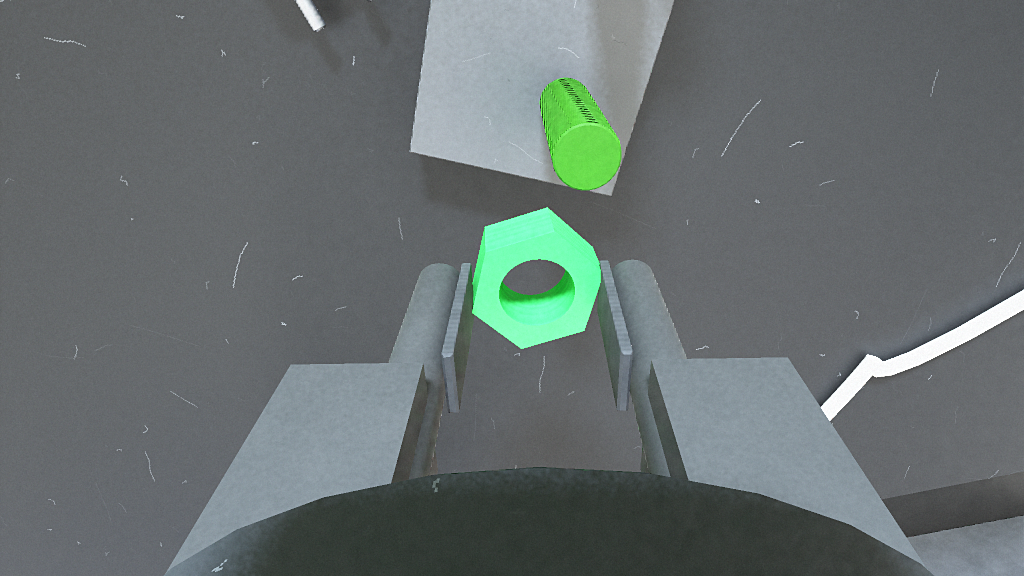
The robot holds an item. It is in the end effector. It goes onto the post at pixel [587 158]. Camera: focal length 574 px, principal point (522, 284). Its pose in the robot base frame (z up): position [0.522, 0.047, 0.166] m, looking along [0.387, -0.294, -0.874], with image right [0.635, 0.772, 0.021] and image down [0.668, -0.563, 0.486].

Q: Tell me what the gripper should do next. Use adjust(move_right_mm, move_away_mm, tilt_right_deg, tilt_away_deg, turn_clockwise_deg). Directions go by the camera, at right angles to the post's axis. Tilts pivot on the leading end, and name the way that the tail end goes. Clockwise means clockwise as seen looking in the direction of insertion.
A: adjust(17.2, -21.2, -3, -1, 0)
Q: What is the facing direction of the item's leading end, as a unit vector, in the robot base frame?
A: [-0.03, -0.04, -1.00]
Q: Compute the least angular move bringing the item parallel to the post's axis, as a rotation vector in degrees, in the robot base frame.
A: [2, -2, 0]
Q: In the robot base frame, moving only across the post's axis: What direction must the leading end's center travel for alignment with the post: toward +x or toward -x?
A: -x
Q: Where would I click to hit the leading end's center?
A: (531, 264)
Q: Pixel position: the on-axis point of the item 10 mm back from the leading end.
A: (535, 285)
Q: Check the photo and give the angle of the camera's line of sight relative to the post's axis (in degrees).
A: 18°
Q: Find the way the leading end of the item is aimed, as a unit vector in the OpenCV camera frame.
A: [-0.07, -0.49, 0.87]
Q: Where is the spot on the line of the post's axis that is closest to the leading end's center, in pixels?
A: (589, 163)
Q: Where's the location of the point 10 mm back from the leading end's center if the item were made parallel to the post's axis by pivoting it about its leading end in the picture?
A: (533, 285)
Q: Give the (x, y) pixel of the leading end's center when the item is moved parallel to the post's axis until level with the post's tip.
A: (531, 257)
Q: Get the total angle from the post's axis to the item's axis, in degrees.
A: 3°
